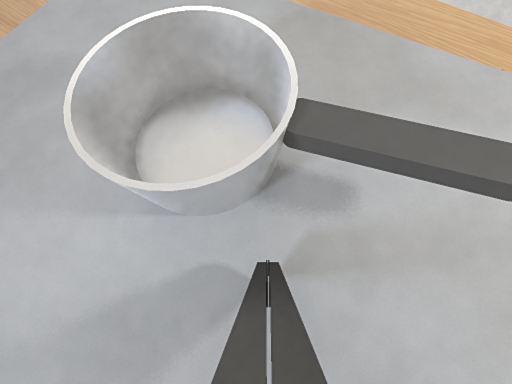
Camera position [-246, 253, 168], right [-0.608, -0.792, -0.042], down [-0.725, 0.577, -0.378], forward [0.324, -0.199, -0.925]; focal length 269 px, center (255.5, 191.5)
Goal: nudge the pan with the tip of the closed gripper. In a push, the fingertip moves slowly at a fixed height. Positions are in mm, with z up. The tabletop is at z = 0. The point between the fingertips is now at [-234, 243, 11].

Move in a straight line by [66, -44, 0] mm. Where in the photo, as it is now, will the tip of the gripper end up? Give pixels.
[258, 150]

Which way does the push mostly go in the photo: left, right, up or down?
up

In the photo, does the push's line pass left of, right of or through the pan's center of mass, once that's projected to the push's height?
Right of it

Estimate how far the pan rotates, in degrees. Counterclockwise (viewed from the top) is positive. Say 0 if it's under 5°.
20

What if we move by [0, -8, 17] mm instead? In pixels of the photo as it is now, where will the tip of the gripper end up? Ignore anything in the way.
[280, 259]

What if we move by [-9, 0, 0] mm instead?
[278, 285]
